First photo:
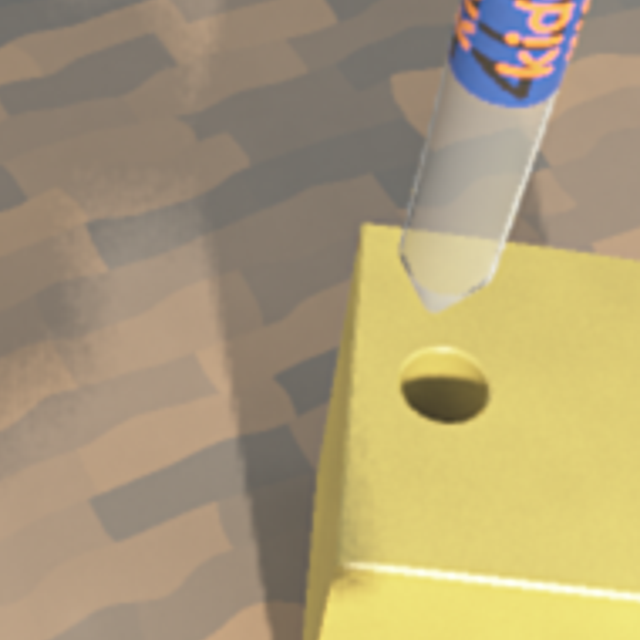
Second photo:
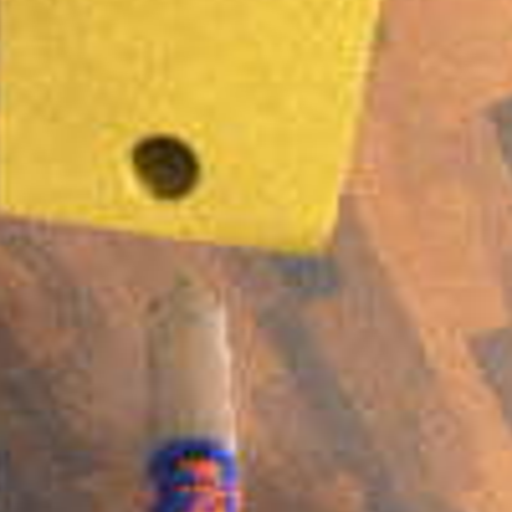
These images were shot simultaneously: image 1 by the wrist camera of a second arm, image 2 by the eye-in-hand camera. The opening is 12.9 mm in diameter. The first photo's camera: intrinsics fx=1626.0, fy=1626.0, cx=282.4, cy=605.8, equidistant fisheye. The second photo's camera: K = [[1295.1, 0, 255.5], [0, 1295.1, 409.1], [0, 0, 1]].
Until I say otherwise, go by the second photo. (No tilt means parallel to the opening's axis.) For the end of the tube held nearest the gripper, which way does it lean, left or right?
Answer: right

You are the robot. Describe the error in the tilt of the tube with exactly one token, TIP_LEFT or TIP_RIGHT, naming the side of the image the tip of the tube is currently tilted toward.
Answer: TIP_LEFT

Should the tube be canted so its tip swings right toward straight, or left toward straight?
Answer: Right

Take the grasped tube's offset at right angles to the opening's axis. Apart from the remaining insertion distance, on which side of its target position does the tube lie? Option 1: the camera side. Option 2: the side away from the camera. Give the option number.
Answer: 2

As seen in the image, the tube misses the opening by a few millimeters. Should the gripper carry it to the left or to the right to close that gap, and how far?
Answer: To the left, 6.6 mm
